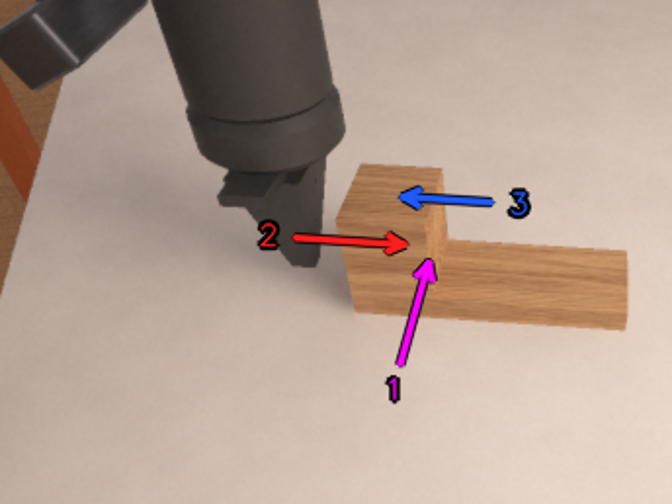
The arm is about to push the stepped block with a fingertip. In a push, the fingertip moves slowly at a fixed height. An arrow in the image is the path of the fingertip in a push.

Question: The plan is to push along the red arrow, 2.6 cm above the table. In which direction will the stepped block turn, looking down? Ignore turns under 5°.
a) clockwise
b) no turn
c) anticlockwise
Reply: b
